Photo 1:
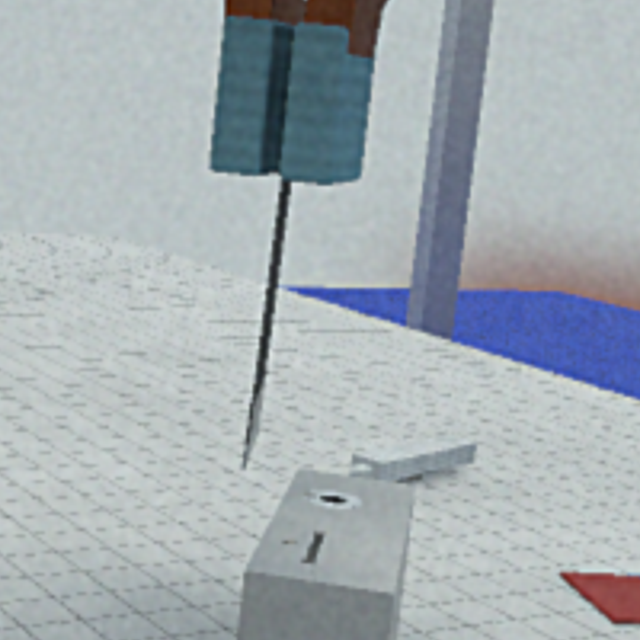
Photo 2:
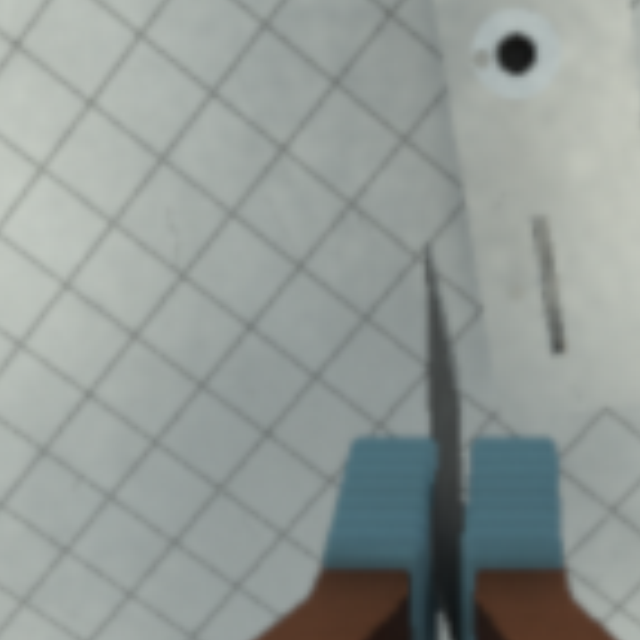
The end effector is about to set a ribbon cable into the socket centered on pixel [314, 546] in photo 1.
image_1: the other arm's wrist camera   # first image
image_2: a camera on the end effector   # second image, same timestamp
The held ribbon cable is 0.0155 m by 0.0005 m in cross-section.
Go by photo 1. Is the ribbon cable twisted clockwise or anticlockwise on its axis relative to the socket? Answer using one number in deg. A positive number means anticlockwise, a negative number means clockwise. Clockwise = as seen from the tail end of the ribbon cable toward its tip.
2
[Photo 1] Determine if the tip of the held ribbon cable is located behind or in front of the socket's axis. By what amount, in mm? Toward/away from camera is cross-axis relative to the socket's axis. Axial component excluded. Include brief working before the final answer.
Photo 1: tip at (250, 450), socket at (314, 546)
Photo 2: tip at (442, 306), socket at (549, 287)
Let g be the gap along the axis, d the offset away from photo 1's camera, and s the offset to the right in photo 1
s ≈ -11.0 mm
In photo 1 it looks 12.7 mm out along the axis: 0.96 g + 0.29 d + 0.01 s = 12.7
In photo 2 it looks 1.4 mm out along the axis: 0.3 g - 0.94 d - 0.18 s = 1.4
Solving: g = 12.0 mm, d = 4.4 mm
Answer: 4.4 mm behind
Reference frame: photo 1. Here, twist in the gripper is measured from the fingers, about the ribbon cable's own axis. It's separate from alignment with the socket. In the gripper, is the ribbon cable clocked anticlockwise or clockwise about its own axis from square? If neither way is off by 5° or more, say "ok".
anticlockwise
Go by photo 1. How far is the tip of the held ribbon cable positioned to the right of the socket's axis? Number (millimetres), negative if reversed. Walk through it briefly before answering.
Tip at (250, 450), socket at (314, 546)
Gap along the axis ≈ 12.0 mm
Pushed straight in, it lands at (242, 528)
Its miss has a component of 74.2 px to the left
Scale that way ≈ 6.77 px/mm
Offset = 74.2 / 6.77 = 11.0 mm
Answer: -11.0
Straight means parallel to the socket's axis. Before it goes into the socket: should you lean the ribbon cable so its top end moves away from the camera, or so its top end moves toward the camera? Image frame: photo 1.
away
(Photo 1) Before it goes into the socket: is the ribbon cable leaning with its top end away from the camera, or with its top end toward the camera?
toward
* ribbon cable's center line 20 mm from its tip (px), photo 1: (267, 322)
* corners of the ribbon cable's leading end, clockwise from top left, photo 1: (255, 432), (258, 433), (245, 469), (241, 469)
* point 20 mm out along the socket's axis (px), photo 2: (552, 346)
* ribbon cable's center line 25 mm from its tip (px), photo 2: (446, 421)
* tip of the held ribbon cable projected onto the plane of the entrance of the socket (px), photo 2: (447, 273)
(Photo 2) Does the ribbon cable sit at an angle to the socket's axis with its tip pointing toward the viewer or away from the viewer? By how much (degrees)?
7° toward
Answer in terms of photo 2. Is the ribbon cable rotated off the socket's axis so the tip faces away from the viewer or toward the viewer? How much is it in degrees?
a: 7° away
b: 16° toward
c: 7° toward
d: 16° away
c
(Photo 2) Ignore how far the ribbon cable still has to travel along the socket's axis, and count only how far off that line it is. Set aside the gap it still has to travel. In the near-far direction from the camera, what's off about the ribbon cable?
It's too near the camera.
